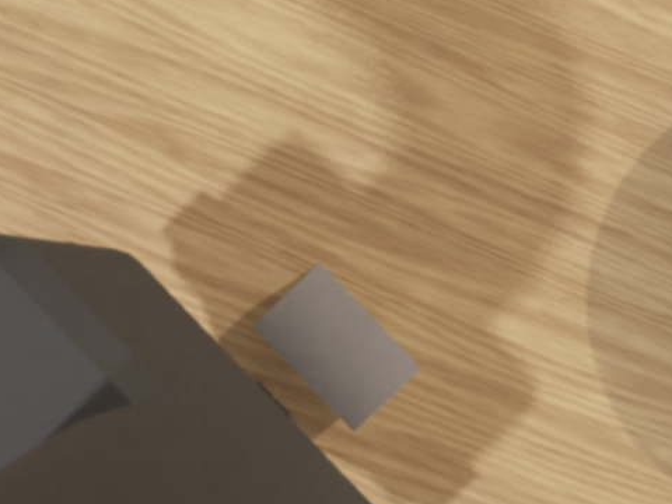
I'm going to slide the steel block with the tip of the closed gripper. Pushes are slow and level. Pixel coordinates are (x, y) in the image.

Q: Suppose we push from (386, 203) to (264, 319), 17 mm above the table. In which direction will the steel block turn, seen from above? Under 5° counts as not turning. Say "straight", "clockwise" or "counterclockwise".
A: counterclockwise
